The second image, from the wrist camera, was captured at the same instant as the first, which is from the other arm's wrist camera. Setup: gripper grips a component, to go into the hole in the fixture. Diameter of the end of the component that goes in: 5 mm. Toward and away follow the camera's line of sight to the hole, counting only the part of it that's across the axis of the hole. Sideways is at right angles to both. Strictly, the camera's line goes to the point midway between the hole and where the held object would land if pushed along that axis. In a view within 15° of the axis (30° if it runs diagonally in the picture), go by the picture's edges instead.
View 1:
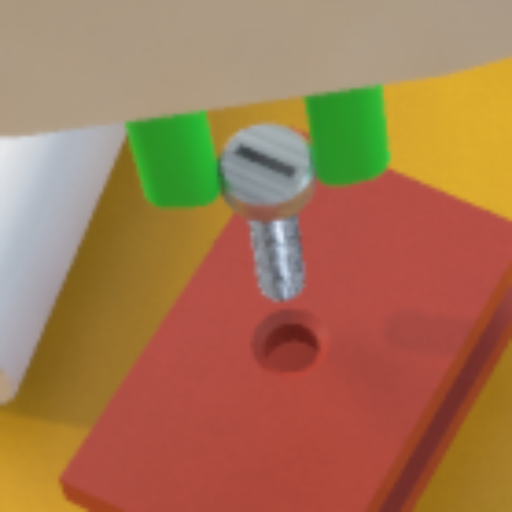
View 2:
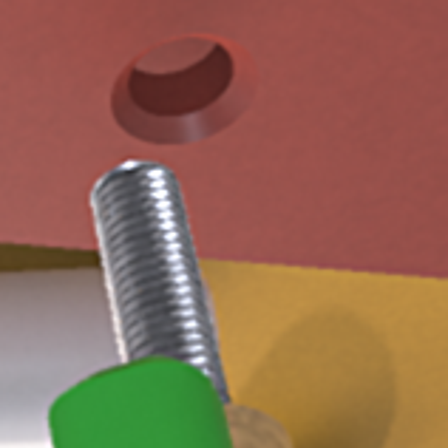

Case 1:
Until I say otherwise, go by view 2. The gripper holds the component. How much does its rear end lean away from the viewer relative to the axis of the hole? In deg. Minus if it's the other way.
0
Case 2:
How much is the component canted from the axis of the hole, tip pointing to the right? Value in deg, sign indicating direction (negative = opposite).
0
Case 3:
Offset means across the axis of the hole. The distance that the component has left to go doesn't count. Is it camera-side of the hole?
No.
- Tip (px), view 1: [281, 282]
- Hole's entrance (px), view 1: [290, 342]
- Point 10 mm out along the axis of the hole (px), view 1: [284, 294]
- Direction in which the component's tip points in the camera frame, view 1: [0.03, 0.49, 0.87]
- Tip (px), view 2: [134, 189]
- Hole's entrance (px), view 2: [184, 91]
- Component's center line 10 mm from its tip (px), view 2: [162, 321]
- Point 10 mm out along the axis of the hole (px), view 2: [215, 214]
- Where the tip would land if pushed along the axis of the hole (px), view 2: [118, 117]
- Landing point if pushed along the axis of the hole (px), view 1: [285, 311]
